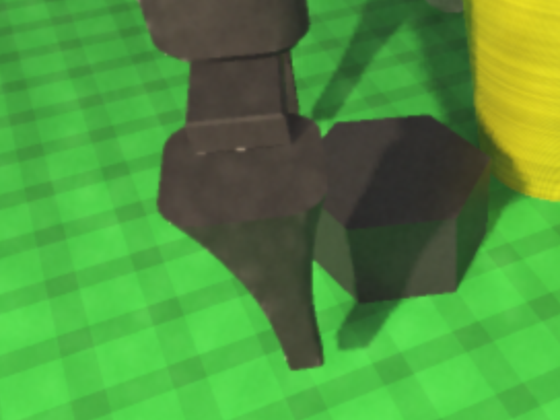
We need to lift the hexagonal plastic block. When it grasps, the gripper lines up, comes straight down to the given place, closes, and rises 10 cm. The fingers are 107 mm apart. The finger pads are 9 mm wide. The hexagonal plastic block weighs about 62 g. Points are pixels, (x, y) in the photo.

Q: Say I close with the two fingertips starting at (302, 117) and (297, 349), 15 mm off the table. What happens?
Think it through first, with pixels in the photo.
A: Way in: clear.
The fingers overlap it by 15 mm from their tips.
They meet a corner or a slope.
That's too steep for friction to hold.
Answer: It slips out as the fingers close.
